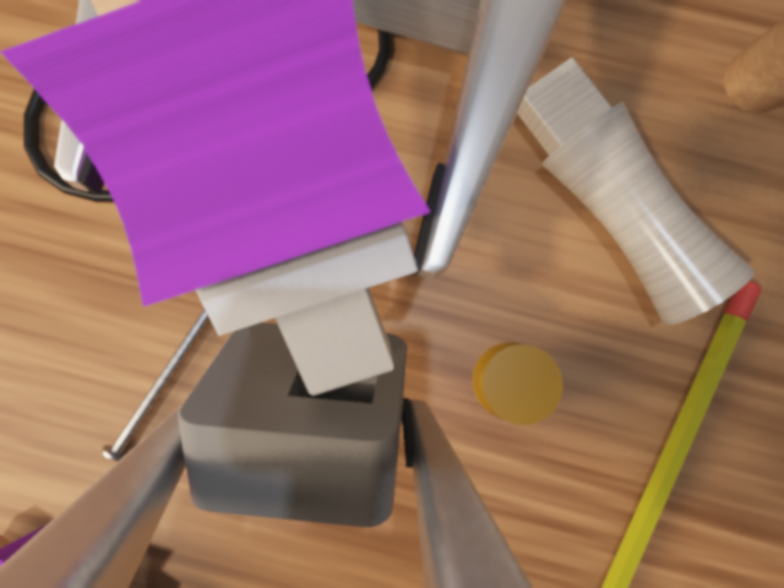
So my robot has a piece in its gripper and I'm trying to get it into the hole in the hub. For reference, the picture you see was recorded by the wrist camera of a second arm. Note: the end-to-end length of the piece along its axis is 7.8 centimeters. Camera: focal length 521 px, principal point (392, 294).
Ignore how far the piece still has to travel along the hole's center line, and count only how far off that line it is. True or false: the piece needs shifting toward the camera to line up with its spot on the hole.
False

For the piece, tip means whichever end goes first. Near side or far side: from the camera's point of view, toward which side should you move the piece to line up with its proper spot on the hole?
Far side

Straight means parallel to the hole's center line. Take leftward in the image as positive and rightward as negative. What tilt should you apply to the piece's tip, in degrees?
20°

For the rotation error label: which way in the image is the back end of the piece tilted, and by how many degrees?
Left, 20°

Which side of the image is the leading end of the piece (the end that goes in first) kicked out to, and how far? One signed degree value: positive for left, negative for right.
-20°

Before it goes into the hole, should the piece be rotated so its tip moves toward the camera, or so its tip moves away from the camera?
It should be rotated so its tip moves away from the camera.

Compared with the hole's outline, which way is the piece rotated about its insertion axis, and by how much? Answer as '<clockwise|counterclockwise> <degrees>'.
counterclockwise 9

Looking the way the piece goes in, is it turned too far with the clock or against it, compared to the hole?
Against it

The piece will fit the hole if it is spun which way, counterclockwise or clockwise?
clockwise

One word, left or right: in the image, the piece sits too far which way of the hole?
right

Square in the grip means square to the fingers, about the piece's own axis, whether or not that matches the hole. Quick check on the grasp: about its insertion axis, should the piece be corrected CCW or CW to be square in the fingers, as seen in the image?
CW
